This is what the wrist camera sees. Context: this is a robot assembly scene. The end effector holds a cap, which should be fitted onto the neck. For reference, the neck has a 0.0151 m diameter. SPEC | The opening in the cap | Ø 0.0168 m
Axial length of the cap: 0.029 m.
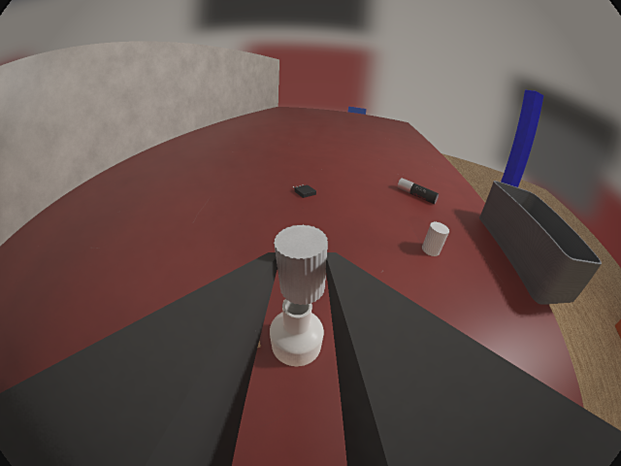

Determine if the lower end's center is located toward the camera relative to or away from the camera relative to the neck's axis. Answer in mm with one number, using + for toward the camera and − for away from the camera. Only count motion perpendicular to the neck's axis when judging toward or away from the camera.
-2.3

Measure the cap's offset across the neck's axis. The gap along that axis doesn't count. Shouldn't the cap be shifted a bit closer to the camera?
Yes

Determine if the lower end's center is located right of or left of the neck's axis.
right

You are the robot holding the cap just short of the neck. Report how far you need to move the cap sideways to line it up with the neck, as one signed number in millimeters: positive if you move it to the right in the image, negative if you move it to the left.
-2.3 mm
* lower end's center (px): [302, 286]
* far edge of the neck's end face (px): [297, 294]
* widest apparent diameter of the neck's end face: 30 px
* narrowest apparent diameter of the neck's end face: 23 px
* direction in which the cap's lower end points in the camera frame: [0.00, 0.80, 0.60]
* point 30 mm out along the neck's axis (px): [298, 262]
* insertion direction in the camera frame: [-0.06, 0.81, 0.58]
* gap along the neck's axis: 11.9 mm
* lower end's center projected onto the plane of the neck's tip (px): [301, 302]
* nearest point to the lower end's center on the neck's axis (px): [297, 290]
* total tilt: 4 degrees
